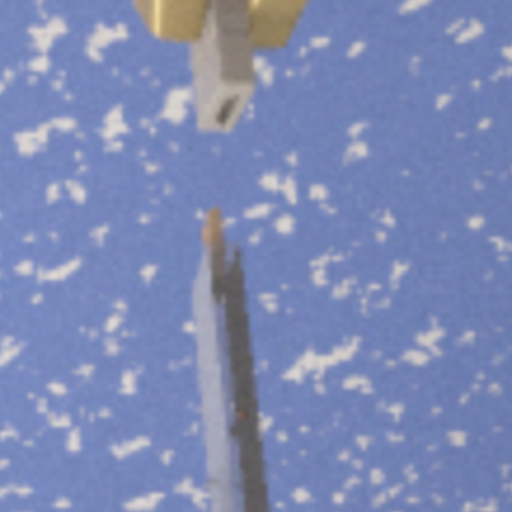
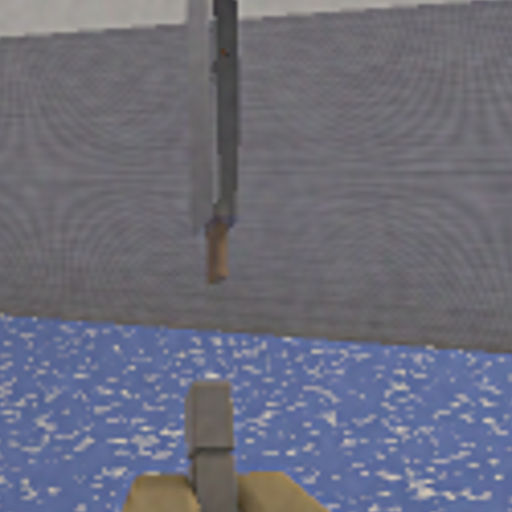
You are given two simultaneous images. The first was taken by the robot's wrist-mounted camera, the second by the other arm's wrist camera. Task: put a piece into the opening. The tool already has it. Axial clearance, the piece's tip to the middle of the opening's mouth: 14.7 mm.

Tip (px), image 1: (210, 220)
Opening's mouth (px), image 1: (226, 109)
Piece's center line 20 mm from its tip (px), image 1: (224, 364)
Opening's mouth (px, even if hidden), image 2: (206, 388)
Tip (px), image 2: (218, 280)
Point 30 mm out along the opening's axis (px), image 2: (194, 160)
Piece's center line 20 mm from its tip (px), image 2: (214, 133)
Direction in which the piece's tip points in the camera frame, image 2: [0.00, 0.97, -0.25]
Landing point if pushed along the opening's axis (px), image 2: (225, 392)
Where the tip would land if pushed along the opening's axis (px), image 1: (200, 121)

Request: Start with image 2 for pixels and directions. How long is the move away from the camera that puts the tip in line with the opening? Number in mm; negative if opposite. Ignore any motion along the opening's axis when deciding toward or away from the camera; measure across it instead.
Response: -3.3

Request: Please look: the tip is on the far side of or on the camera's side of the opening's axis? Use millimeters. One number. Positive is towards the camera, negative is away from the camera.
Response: -3.3

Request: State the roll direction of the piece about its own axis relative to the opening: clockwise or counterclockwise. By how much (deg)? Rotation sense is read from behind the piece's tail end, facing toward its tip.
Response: Can't tell exactly from this view: somewhere between 3° clockwise and 27° counterclockwise. A closer look or another angle would help.

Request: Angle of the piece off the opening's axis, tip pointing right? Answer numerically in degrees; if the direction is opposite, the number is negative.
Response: -1

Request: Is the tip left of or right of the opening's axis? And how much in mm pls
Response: 2.2 mm right
